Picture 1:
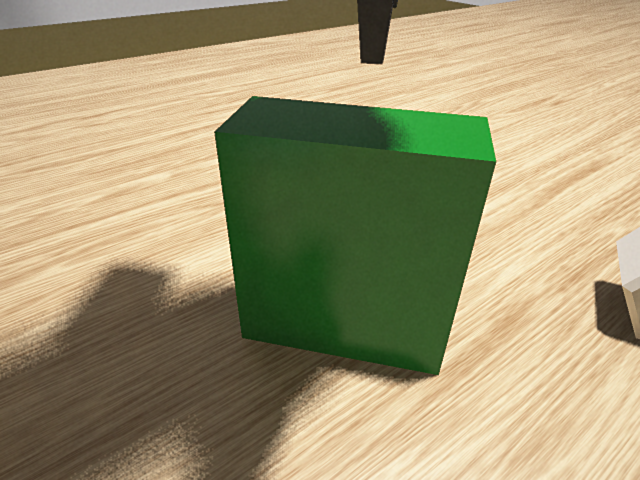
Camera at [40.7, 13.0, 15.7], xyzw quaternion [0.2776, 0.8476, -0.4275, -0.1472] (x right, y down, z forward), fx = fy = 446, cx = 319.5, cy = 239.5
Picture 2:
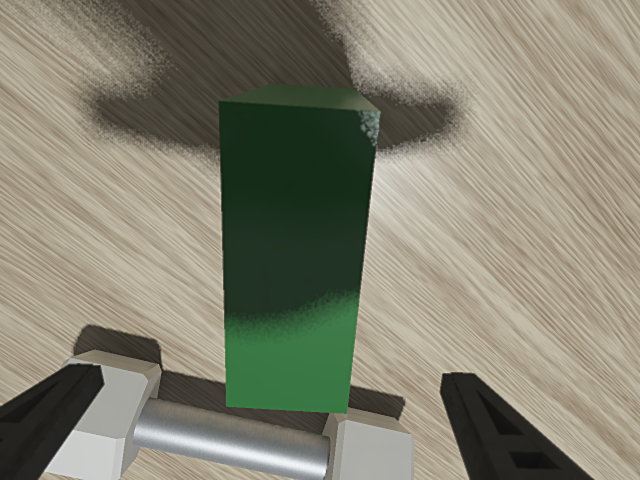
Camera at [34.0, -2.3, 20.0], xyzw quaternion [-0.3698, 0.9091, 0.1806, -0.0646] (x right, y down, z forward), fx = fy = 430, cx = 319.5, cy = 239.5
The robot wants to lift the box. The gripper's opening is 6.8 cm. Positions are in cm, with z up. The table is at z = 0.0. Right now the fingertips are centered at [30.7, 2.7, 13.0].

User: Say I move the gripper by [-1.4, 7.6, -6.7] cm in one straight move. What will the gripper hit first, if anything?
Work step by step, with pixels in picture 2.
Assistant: Path of the gripper's tip: [271, 377] to [190, 394]
Height above the table: 13.0 cm to 6.3 cm
After 4.7 cm, a finger hits the box at [336, 385].
Answer: The box

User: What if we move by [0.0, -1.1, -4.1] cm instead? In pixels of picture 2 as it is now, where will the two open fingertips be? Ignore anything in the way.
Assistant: [193, 256] and [434, 261]
